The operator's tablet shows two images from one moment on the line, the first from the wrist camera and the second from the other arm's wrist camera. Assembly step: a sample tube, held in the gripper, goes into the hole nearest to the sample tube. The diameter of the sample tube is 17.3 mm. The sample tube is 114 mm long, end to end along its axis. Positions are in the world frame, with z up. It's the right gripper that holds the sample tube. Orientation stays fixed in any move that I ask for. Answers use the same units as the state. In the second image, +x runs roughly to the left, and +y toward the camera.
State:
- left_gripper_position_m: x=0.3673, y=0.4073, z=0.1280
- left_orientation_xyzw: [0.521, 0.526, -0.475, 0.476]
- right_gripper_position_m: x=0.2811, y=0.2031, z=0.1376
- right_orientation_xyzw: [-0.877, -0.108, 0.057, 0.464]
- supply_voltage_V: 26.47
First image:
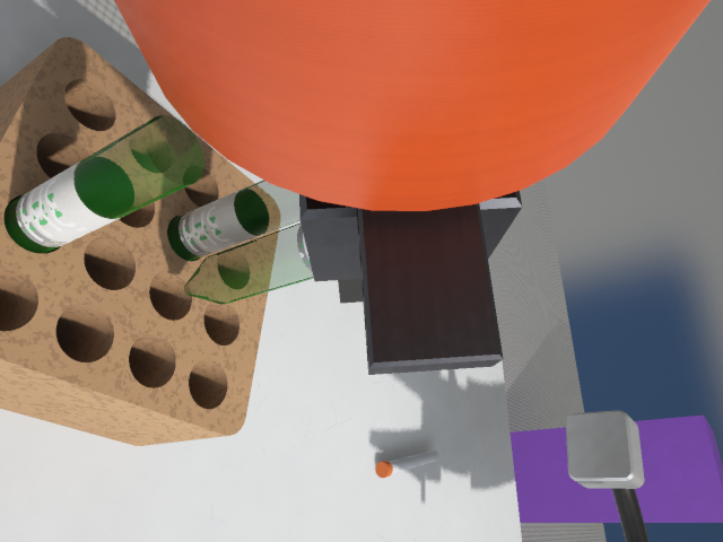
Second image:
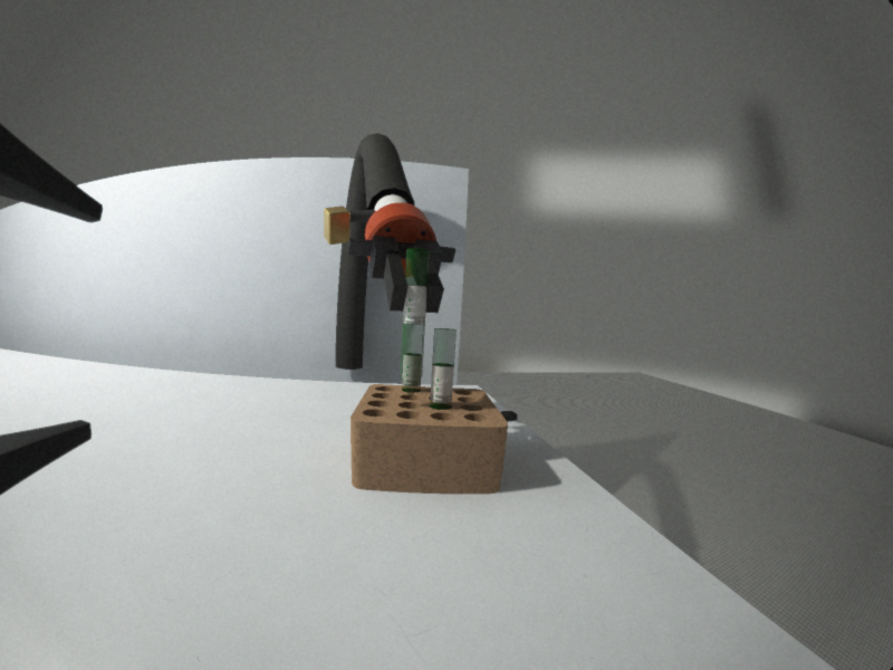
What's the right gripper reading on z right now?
0.1376

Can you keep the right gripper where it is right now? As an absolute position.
x=0.2811, y=0.2031, z=0.1376
